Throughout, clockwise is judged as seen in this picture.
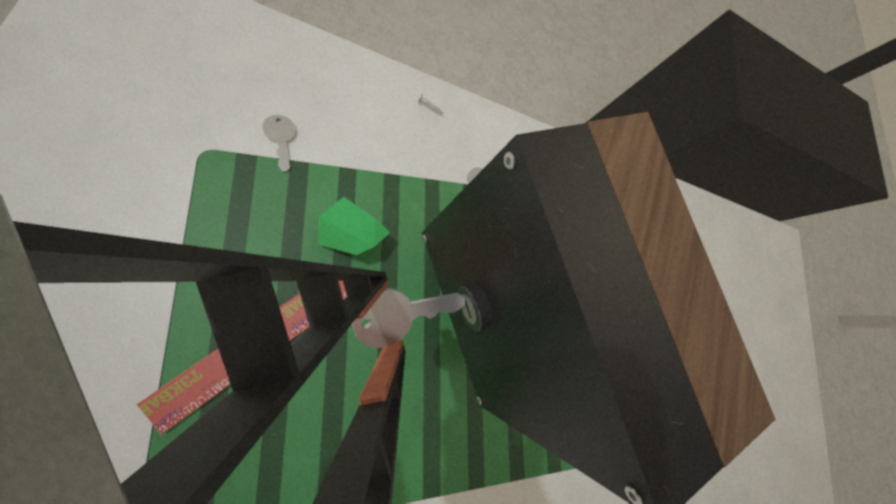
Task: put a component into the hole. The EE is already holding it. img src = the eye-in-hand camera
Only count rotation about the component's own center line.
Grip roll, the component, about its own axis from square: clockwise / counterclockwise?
Clockwise

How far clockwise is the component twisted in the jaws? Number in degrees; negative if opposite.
11
